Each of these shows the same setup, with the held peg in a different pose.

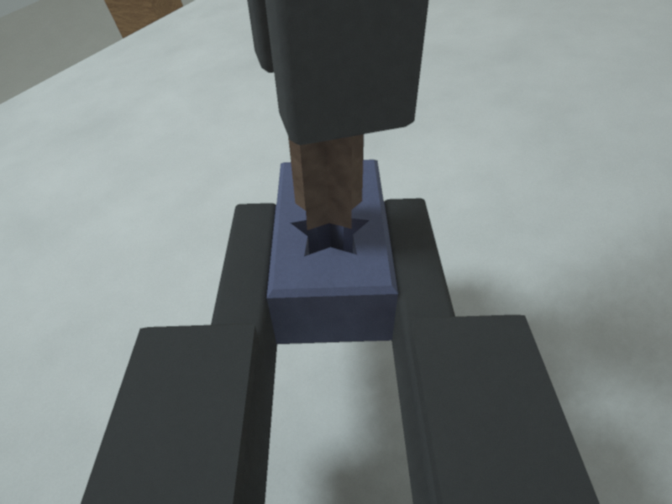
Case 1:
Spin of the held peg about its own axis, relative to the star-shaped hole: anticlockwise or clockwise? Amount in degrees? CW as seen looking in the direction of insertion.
0°
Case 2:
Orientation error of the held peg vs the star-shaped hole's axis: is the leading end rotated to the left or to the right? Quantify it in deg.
0°
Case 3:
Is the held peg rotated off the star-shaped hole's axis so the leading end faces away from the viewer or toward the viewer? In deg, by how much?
0°

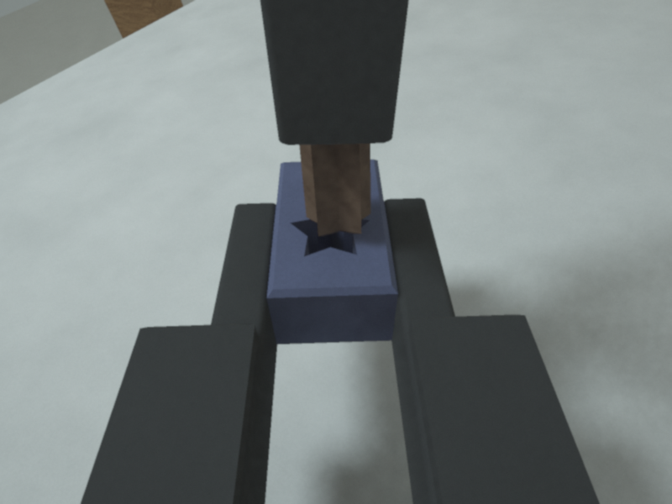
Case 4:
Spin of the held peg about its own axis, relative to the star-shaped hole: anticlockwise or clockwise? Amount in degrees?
0°
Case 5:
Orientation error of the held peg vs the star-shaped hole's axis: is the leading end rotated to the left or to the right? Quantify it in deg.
1° right
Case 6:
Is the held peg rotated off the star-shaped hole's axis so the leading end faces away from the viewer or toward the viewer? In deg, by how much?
13° toward

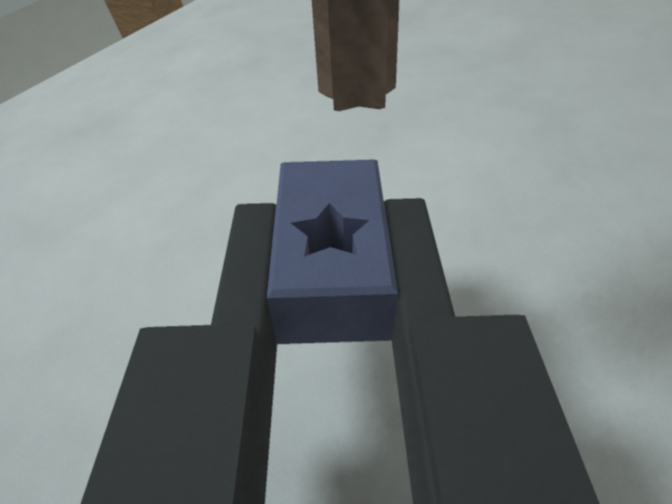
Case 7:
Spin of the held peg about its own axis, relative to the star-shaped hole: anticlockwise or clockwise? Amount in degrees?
0°
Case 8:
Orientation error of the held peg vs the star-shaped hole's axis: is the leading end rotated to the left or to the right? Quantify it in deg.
2° right
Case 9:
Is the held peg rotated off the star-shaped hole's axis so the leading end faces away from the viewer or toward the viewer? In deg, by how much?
5° toward

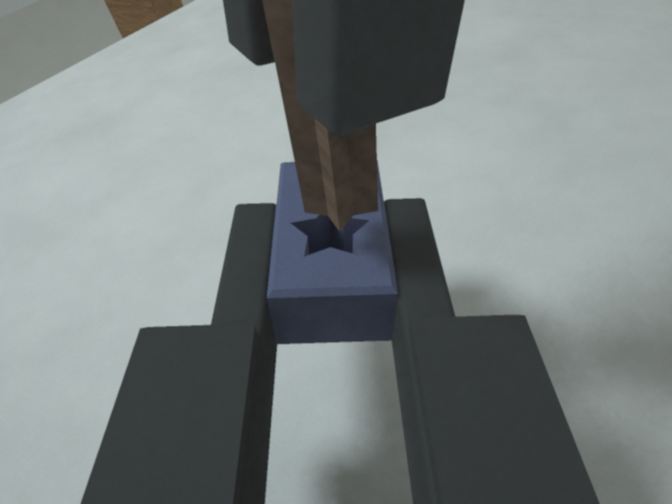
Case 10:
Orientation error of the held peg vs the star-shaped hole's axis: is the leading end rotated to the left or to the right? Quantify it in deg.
4° right
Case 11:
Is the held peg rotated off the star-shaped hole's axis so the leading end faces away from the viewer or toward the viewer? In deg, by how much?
3° away

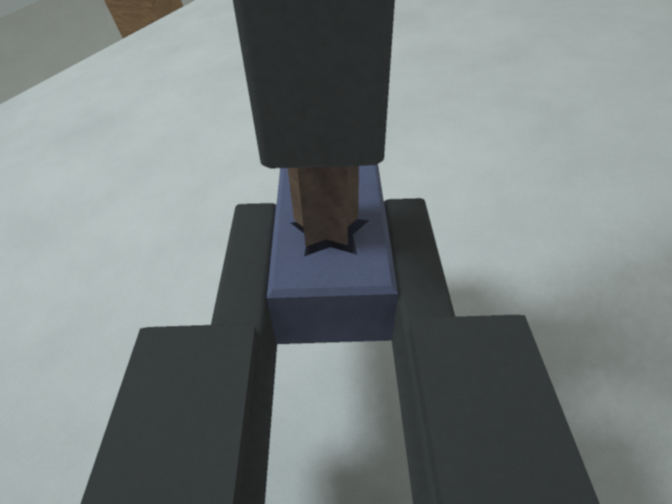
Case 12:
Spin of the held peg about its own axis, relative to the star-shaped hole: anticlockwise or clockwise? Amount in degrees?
0°
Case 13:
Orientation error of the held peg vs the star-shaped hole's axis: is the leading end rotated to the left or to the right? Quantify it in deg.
0°
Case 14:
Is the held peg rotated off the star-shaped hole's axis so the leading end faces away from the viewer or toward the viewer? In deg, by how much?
0°

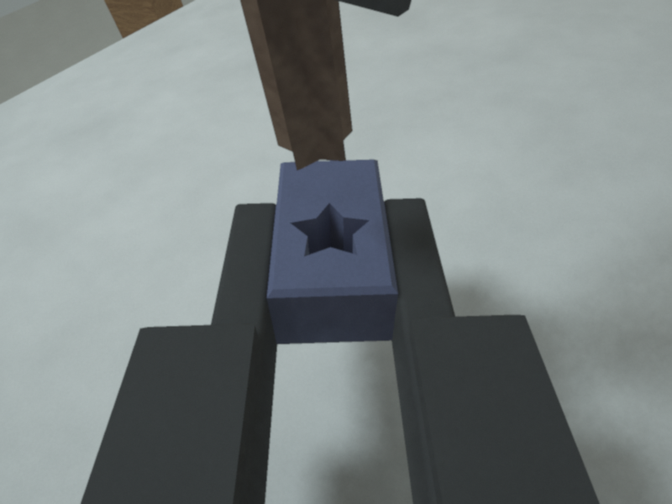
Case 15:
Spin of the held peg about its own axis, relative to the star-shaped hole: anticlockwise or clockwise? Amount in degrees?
8° anticlockwise
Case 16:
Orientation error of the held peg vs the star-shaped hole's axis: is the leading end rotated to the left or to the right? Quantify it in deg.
6° right
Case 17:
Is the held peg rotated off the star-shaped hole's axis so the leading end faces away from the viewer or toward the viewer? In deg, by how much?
3° away

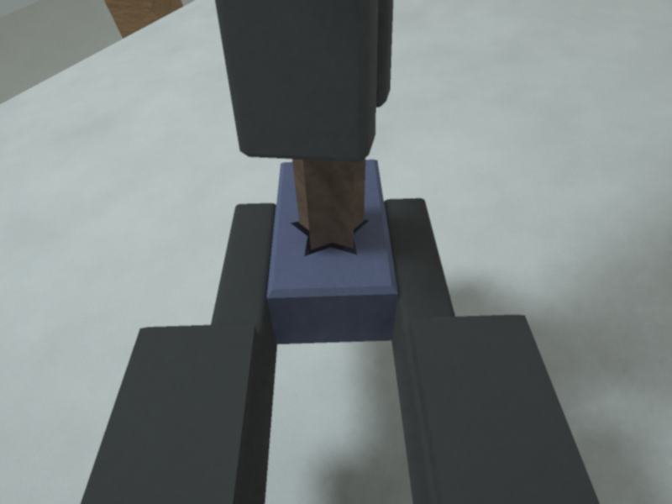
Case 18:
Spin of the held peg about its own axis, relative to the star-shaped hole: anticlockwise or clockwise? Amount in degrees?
0°
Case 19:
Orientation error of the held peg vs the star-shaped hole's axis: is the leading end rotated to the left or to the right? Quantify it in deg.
0°
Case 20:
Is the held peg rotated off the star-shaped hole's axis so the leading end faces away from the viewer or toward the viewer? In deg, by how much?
0°

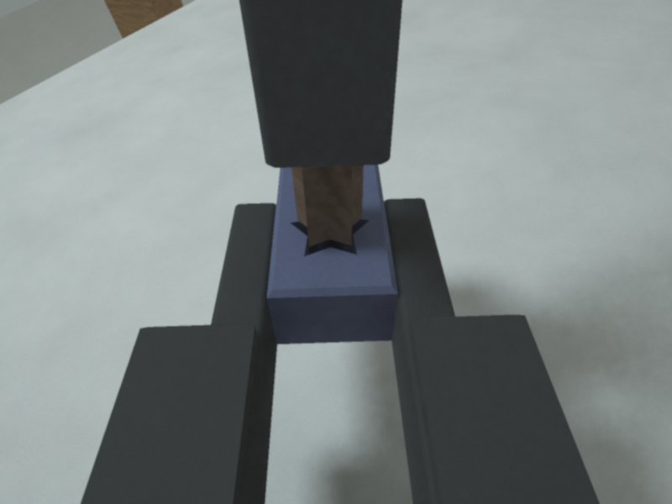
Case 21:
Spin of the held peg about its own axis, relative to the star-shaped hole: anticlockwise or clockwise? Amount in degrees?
0°
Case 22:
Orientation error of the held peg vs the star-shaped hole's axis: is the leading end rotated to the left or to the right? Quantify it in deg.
0°
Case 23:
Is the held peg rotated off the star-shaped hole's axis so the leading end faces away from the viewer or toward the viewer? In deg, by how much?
0°
